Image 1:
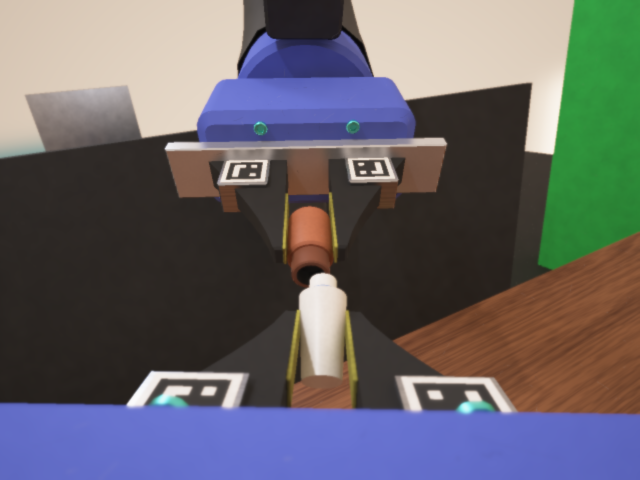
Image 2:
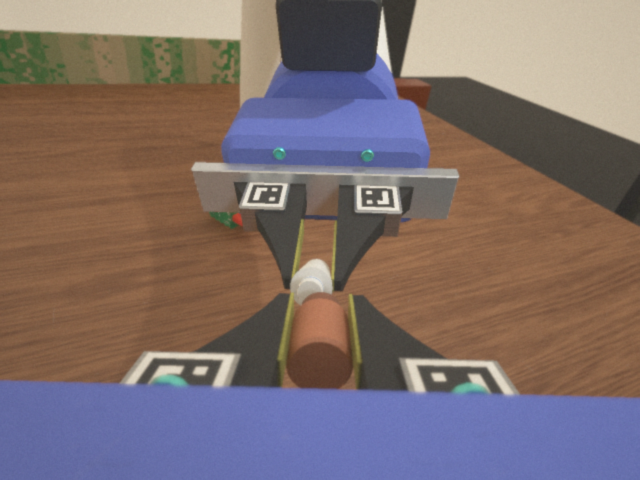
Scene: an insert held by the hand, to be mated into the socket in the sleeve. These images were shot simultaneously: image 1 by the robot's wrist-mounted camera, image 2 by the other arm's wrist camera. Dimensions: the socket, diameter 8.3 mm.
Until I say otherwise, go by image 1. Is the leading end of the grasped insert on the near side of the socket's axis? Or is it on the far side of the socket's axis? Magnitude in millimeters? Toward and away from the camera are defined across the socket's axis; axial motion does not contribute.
Near side, 2.6 mm
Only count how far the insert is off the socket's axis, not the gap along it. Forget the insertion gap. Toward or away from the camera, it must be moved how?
Away from the camera
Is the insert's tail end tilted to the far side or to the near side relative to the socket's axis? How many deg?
Far side, 10.8°
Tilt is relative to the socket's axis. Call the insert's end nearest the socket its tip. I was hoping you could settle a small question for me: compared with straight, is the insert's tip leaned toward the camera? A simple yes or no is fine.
Yes
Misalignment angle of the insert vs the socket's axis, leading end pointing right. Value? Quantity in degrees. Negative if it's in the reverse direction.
3.3
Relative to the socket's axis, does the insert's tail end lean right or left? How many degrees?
Left, 3.3°
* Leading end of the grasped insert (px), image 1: [323, 280]
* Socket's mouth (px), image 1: [310, 275]
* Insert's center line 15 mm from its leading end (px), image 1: [322, 331]
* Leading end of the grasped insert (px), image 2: [309, 292]
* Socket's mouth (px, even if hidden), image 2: [320, 309]
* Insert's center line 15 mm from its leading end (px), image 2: [313, 280]
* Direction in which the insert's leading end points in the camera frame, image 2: [-0.06, 0.13, -0.99]
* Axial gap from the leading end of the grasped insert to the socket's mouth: 4.7 mm
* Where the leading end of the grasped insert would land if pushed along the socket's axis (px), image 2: [308, 300]
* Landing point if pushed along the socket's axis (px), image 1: [322, 268]
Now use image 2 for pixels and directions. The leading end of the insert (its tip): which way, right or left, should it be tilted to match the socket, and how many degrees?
Right, 3.4°
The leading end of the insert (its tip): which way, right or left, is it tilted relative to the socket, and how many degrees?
Left, 3.4°
